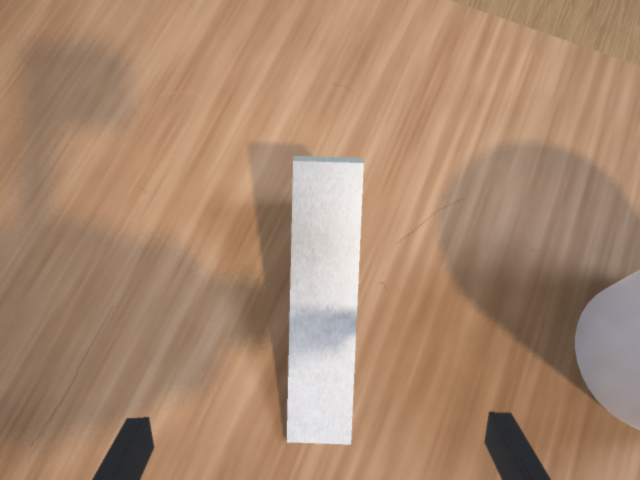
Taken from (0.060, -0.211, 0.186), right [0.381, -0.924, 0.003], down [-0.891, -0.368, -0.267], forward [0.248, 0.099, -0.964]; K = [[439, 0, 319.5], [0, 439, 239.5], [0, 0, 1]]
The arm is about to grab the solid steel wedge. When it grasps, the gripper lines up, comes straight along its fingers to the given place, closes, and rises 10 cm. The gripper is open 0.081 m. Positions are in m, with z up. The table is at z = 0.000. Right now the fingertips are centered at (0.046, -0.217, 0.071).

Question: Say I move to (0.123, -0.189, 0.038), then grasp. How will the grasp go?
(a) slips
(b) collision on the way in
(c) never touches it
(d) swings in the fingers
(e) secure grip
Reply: e

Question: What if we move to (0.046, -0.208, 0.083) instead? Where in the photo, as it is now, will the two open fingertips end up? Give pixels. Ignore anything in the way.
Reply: (95, 421) and (463, 416)
